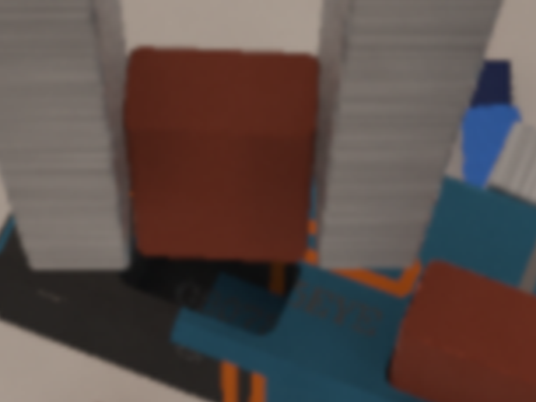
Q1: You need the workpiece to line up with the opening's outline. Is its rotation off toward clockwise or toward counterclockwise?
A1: It's off toward counterclockwise.

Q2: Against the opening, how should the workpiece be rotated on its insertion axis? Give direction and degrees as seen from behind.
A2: Clockwise 20°

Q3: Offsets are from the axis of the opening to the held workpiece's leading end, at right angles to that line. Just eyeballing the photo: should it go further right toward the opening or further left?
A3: It should go further left.

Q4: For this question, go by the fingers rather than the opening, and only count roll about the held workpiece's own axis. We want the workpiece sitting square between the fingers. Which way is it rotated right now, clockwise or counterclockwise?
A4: Right now it's rotated clockwise, by 4°.

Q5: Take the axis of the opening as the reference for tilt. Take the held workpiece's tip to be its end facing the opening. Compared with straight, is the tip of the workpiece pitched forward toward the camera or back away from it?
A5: The tip is pitched forward toward the camera.

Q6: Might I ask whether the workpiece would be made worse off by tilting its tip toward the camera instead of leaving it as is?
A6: Yes

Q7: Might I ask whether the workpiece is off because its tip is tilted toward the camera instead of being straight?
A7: Yes
